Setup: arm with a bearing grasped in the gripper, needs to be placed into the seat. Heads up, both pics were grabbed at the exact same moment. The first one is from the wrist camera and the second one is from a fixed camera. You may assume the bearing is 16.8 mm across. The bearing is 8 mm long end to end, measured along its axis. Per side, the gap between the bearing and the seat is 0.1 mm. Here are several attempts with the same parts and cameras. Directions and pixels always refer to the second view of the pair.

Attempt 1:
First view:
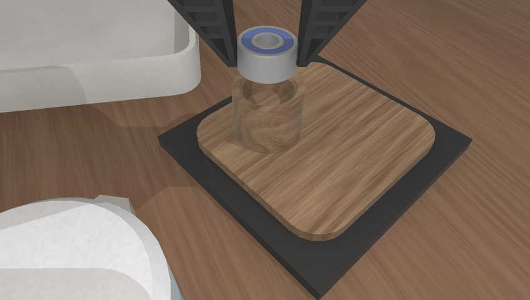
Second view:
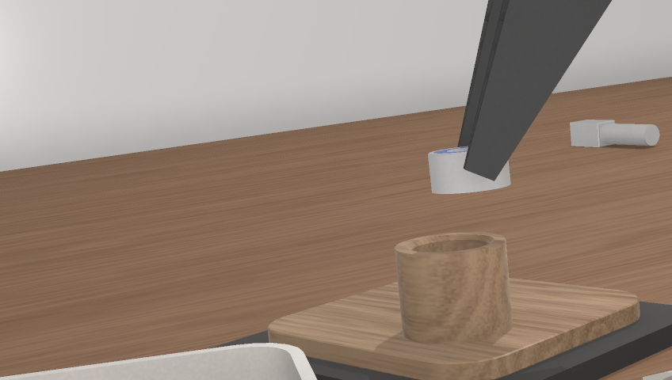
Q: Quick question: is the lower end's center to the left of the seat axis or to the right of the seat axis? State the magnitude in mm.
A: right, 5.5 mm

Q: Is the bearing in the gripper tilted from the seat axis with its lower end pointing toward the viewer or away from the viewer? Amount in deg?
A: toward, 2.1 degrees
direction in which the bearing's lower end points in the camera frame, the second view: [0.11, 0.99, 0.10]

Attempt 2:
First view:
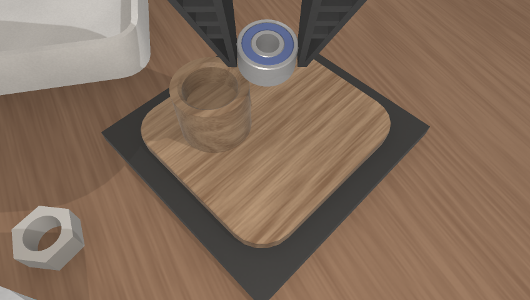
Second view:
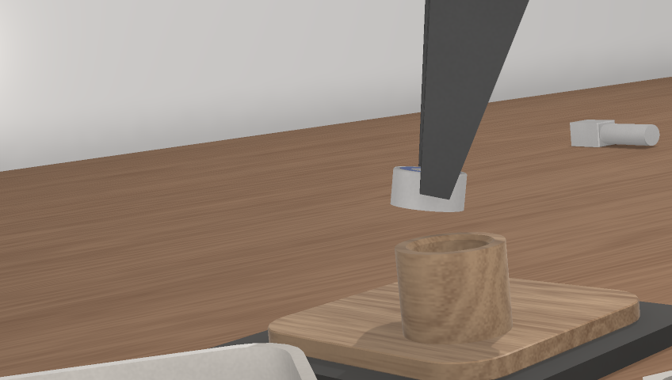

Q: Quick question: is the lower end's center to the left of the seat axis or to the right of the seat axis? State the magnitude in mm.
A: left, 4.3 mm

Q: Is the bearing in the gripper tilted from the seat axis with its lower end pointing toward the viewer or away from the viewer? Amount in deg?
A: toward, 2.5 degrees
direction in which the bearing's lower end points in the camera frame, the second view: [-0.08, 0.99, 0.10]

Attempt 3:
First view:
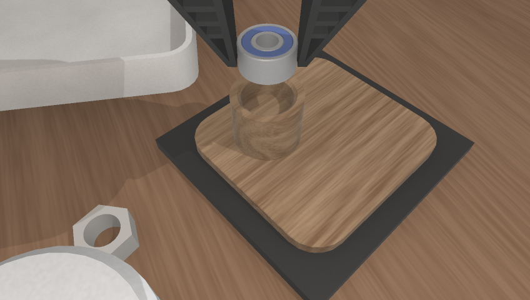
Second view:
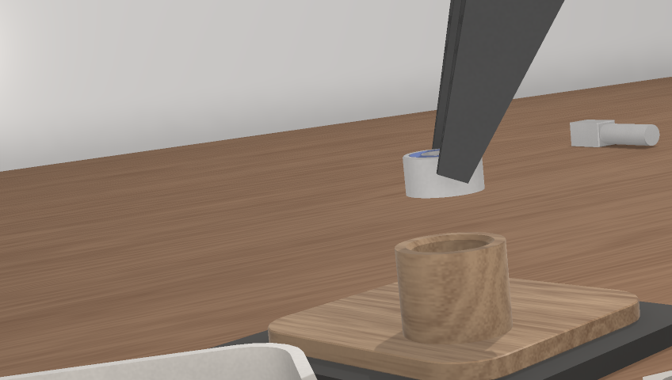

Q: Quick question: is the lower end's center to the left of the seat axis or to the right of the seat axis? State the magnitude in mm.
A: 0.0 mm

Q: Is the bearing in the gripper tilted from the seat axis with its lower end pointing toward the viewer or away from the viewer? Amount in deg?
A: 0.0 degrees
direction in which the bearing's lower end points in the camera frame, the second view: [0.10, 0.99, 0.13]

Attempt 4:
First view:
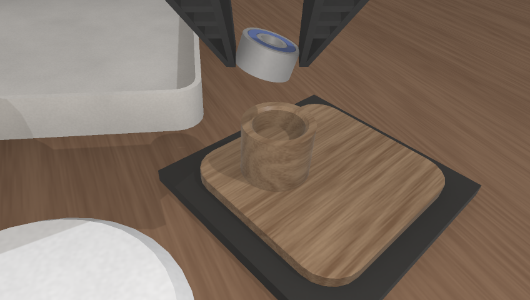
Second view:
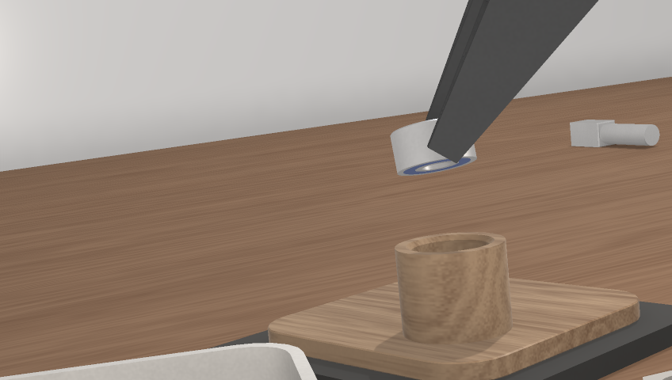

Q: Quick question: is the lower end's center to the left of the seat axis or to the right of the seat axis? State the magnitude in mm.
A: left, 1.2 mm

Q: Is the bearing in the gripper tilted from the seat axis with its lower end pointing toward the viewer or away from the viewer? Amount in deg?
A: toward, 15.7 degrees
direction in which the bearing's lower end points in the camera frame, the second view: [0.18, 0.97, -0.15]

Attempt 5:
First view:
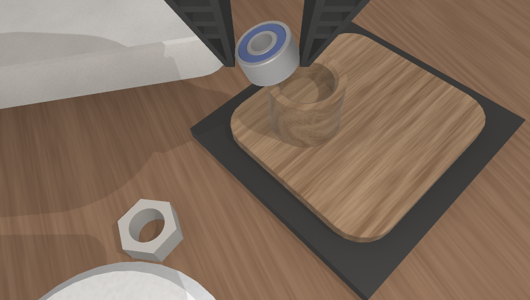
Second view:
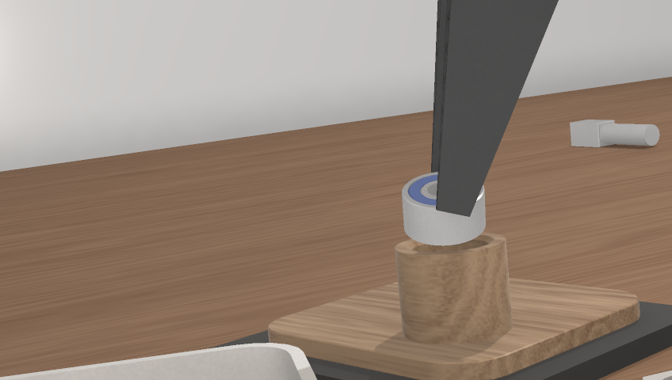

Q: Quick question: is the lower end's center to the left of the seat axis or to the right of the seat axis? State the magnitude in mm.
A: left, 0.7 mm

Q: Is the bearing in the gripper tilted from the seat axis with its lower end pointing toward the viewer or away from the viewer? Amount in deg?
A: away, 18.9 degrees
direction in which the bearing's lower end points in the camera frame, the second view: [0.08, 0.89, 0.45]

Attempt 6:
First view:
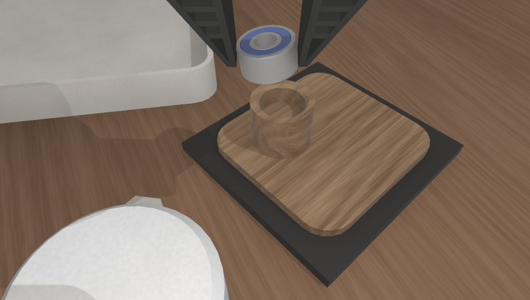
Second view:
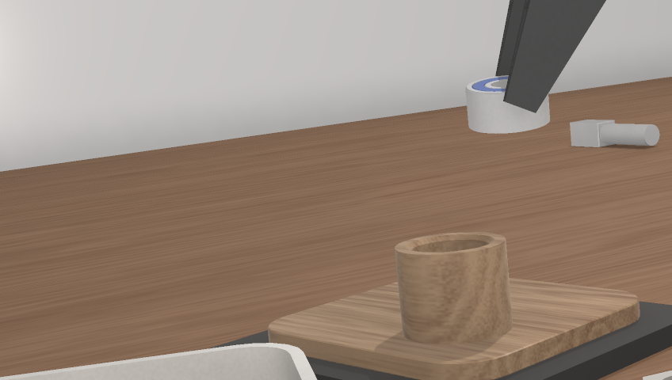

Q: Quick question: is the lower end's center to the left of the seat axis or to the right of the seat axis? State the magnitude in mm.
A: right, 14.5 mm

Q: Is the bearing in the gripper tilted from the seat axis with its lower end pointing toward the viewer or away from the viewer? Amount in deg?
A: away, 8.8 degrees
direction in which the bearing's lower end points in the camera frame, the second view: [0.11, 0.95, 0.28]
